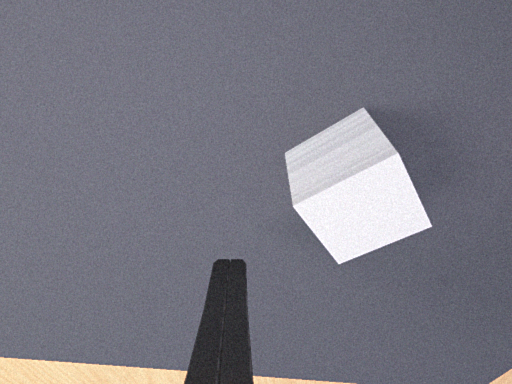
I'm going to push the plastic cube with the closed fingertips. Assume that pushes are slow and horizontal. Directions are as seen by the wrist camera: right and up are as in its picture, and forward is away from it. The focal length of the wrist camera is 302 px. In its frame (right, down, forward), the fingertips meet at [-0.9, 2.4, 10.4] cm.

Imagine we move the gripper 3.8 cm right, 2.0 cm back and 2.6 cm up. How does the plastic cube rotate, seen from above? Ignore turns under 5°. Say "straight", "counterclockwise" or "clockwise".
clockwise
